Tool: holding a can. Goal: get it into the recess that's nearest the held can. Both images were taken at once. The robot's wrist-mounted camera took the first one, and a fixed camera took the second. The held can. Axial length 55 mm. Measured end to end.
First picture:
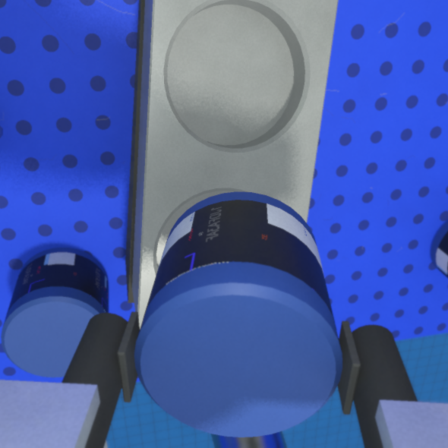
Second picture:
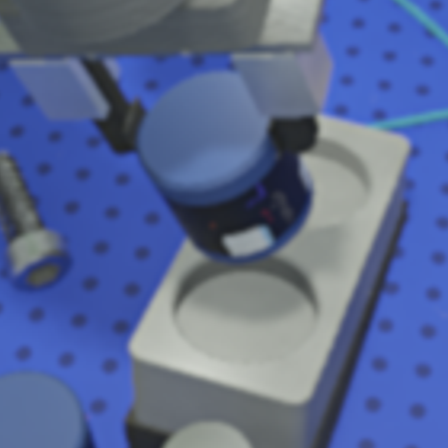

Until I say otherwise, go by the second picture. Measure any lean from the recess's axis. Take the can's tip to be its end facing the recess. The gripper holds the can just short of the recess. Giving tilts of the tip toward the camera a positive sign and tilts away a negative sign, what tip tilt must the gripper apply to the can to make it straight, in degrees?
+9.5°
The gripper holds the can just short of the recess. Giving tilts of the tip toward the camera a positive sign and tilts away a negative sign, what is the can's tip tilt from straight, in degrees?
-9.5°
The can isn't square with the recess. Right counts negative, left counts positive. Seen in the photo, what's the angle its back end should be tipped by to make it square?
-18.7°
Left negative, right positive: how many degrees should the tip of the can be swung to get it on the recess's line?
-18.7°
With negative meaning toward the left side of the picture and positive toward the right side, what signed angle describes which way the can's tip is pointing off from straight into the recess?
+18.7°
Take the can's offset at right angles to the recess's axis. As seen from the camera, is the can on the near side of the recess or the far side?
far
